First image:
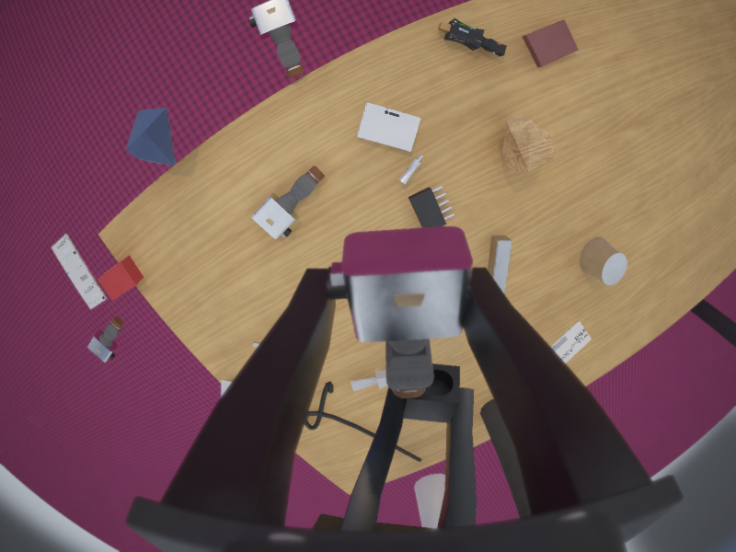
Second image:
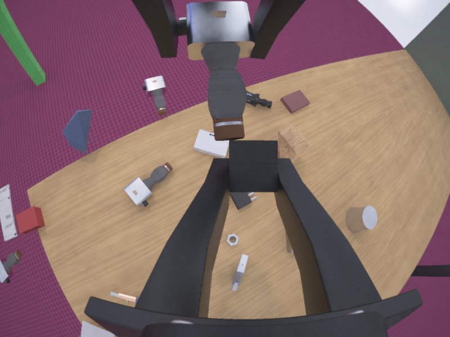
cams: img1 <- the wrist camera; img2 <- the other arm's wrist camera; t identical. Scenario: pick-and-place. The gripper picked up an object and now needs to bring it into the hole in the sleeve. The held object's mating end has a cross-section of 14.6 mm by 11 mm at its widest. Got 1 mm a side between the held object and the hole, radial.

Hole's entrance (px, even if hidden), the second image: [252, 141]
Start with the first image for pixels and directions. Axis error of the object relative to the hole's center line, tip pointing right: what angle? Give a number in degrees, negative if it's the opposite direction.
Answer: 5.6
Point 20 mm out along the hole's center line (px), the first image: [442, 358]
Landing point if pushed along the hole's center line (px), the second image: [229, 140]
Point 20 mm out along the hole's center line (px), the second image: [251, 102]
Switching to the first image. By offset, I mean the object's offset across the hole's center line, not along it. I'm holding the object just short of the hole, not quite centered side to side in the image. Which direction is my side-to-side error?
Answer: Leftward.
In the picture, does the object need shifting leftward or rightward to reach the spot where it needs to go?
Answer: It needs shifting rightward.
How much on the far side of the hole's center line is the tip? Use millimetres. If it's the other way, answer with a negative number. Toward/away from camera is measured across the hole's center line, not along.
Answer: -6
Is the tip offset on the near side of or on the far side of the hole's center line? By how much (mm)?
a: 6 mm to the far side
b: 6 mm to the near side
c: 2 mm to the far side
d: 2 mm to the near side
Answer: b
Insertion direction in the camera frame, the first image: [0.01, 0.70, 0.72]
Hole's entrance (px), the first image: [434, 382]
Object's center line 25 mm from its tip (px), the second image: [224, 89]
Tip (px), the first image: [409, 387]
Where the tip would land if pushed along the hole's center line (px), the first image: [408, 388]
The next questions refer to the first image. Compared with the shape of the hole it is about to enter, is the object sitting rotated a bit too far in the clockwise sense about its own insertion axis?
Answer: No
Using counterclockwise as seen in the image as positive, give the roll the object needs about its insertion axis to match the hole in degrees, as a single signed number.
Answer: -8.8
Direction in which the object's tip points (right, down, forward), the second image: [0.10, 1.00, 0.03]
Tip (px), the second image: [229, 139]
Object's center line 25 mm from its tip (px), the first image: [408, 355]
